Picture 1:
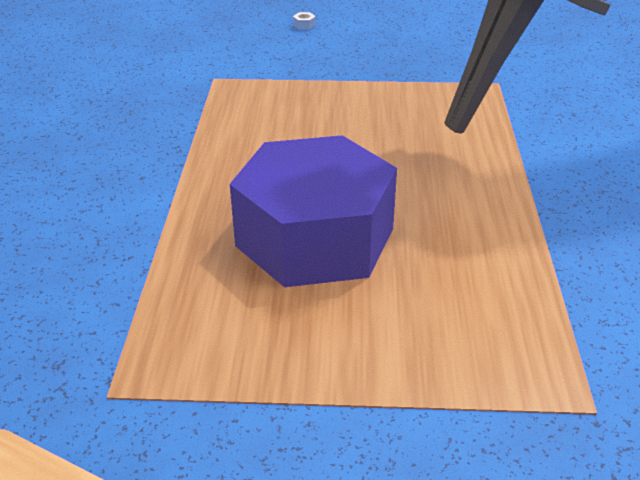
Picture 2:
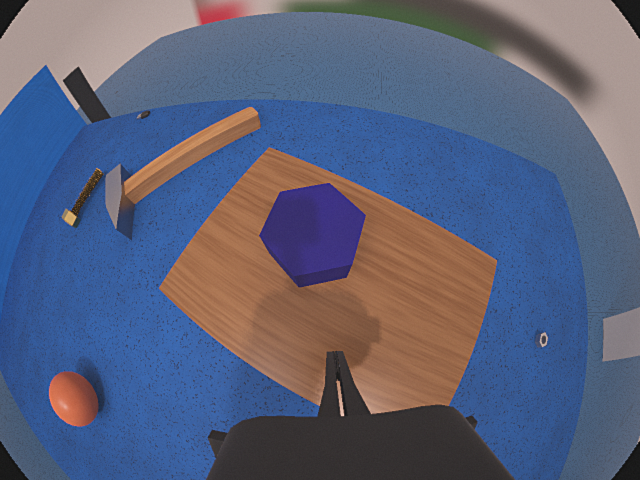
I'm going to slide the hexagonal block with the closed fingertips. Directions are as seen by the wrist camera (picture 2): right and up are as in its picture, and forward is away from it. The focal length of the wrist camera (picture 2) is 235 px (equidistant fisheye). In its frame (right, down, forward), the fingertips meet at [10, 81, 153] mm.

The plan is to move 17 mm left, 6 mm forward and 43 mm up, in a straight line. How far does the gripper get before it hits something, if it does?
All the way

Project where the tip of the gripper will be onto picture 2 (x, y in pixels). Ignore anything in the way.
[309, 295]

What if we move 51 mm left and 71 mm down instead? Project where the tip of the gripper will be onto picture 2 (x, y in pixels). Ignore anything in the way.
[271, 421]

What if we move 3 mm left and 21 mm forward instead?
[329, 342]

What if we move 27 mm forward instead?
[332, 339]

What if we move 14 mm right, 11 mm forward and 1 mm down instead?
[351, 348]

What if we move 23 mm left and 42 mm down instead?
[303, 399]
